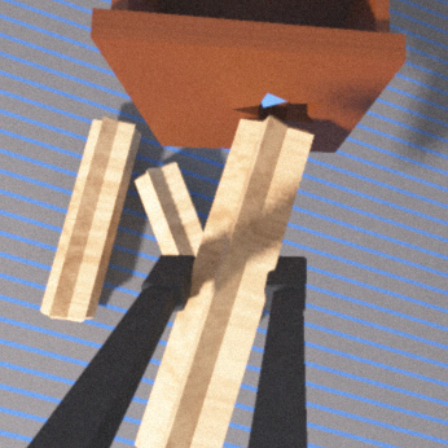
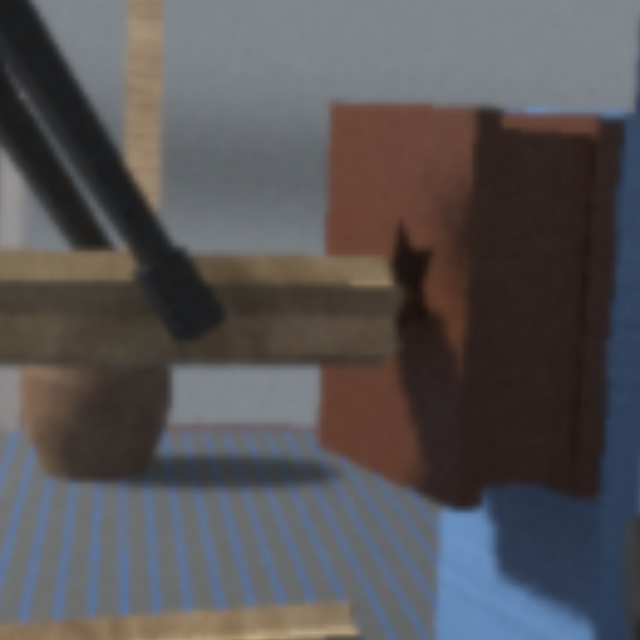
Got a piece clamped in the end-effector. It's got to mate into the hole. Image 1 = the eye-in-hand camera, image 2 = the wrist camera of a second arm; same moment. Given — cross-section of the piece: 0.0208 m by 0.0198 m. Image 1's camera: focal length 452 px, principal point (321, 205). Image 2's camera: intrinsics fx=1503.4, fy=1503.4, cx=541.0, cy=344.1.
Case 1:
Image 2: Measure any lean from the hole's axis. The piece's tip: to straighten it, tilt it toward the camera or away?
Away, by 16°.
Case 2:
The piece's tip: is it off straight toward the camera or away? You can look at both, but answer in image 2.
Toward, by 16°.
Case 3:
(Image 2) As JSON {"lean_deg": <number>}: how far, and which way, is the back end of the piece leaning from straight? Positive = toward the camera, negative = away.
{"lean_deg": -16}
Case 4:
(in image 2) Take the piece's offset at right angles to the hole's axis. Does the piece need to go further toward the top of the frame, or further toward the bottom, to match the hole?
Further toward the top
